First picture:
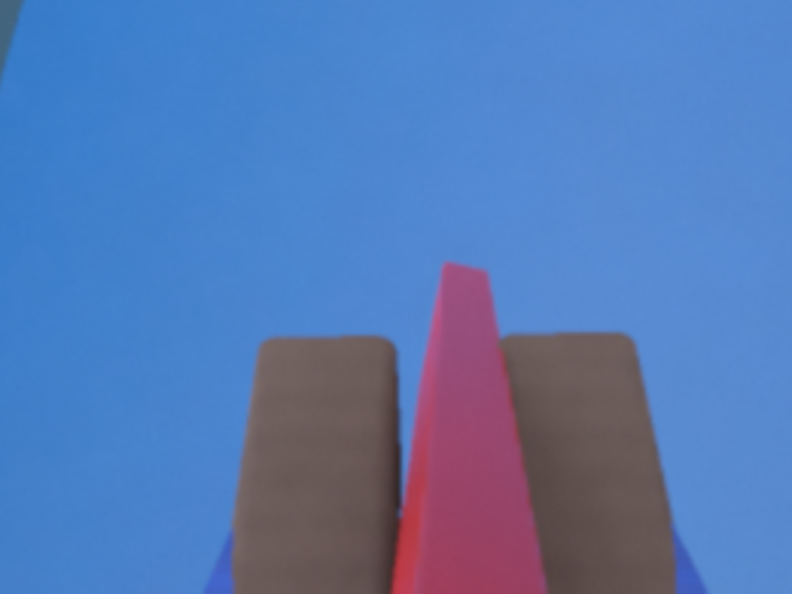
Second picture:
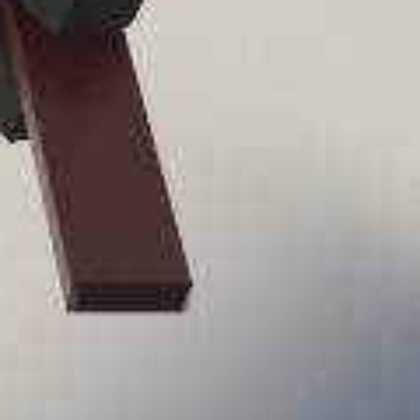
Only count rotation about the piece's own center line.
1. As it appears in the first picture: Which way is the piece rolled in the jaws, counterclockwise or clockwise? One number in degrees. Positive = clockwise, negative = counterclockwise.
+13
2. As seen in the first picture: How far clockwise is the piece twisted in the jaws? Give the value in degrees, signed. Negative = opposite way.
+13
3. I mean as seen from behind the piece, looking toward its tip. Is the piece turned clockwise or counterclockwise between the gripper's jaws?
clockwise
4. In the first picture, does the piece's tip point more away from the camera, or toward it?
away
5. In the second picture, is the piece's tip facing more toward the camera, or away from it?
toward
